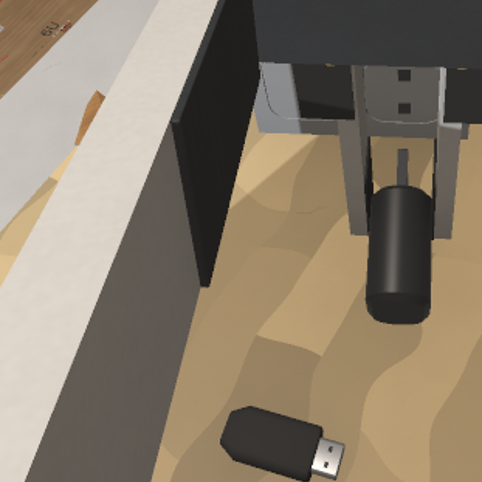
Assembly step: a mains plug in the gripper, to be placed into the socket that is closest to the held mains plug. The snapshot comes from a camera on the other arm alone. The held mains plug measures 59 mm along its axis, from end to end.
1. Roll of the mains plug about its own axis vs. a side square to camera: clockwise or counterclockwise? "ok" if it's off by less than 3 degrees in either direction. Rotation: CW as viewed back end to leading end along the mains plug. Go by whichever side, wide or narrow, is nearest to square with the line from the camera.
ok

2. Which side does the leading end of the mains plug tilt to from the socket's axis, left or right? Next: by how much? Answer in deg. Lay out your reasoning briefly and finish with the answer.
Leading end at (403, 163)
50 mm back along its center line: (398, 288)
If it were straight, that would be at (398, 279)
The difference has a component of 1.2 px right
At about 2.75 px/mm, that's 1.2 / 2.75 = 0.4 mm
Its back end leans asin(0.4 / 50) = 0° that way
Final answer: 0 degrees

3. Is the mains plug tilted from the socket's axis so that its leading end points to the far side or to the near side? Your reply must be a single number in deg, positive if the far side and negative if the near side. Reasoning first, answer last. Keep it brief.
If it were straight, the mains plug would be seen about 56° from end-on
It's seen about 65° from end-on
Its back end leans 65 - 56 = 9° to the far side, so its leading end points to the near side
Final answer: -9

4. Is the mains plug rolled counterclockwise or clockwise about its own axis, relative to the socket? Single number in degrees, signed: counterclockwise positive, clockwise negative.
0

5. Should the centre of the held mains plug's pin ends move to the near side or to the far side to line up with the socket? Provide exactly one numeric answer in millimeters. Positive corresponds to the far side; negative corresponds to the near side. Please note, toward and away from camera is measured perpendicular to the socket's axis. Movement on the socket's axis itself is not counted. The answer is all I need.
-7.5

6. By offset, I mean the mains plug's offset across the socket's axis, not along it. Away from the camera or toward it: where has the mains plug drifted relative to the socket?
Away from it
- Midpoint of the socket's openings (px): (404, 92)
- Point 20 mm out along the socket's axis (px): (402, 130)
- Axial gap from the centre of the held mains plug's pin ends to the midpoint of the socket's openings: 30.9 mm
